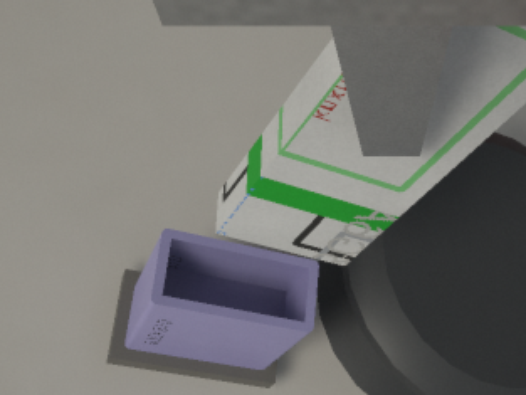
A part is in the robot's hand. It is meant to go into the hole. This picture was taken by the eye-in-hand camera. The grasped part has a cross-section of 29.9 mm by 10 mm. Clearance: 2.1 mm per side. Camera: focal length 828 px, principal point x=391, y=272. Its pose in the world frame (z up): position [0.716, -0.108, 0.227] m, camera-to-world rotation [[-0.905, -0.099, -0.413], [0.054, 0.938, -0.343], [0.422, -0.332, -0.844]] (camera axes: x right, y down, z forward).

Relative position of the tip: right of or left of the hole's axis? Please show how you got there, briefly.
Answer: Tip at x=282, y=231, hole at x=239, y=281
Gap along the axis ≈ 23.5 mm
Pushed straight in, it lands at x=251, y=268
Its miss has a component of 11.4 px right
Scale that way ≈ 4.15 px/mm
Offset = 11.4 / 4.15 = 2.7 mm
=> Right

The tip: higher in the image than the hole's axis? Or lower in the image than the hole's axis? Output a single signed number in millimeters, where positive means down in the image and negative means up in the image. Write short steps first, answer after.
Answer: Tip at x=282, y=231, hole at x=239, y=281
Gap along the axis ≈ 23.5 mm
Pushed straight in, it lands at x=251, y=268
Its miss has a component of 14.7 px up in the image
Scale that way ≈ 3.92 px/mm
Offset = 14.7 / 3.92 = 3.8 mm
=> -3.8

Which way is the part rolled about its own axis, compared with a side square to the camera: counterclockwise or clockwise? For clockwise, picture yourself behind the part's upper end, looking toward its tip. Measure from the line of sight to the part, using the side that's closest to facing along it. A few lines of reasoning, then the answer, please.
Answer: Across its tip, its midline runs from x=218, y=214 to x=340, y=247
Square to the camera, that would run from x=231, y=186 to x=331, y=276
So it's rolled about 34° counterclockwise
=> Counterclockwise

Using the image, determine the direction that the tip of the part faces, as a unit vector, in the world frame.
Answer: [0.12, 0.12, -0.99]

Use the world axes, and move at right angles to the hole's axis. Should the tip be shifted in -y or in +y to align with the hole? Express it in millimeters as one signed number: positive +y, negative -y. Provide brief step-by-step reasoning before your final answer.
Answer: Move right ≈ -2.7 mm, along [-1.00, 0.06, 0.00]
Move down in the image ≈ 3.8 mm, along [0.06, 1.00, 0.00]
y: -2.7 × 0.06 + 3.8 × 1.0 = 3.6 mm
=> 3.6

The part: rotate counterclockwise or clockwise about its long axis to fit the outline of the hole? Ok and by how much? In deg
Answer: 1° clockwise

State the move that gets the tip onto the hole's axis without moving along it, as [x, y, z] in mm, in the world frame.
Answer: [3.0, 3.6, 0.0]

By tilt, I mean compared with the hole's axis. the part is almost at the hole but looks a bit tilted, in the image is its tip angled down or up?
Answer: its tip is angled down.

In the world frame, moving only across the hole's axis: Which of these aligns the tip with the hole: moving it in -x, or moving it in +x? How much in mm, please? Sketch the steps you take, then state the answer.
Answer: Move right ≈ -2.7 mm, along [-1.00, 0.06, 0.00]
Move down in the image ≈ 3.8 mm, along [0.06, 1.00, 0.00]
x: -2.7 × -1.0 + 3.8 × 0.06 = 2.9 mm
=> 2.9 mm +x

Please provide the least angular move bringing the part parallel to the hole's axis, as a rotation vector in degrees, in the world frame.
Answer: [-7, 7, 0]

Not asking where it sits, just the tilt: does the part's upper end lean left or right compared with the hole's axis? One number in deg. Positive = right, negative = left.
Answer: 7
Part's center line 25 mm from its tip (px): x=336, y=171
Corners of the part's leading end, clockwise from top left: x=219, y=196, x=340, y=230, x=341, y=264, x=217, y=232
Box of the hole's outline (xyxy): [162, 238, 309, 322]
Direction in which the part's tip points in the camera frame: [-0.52, 0.42, 0.74]
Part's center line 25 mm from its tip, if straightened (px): x=322, y=182
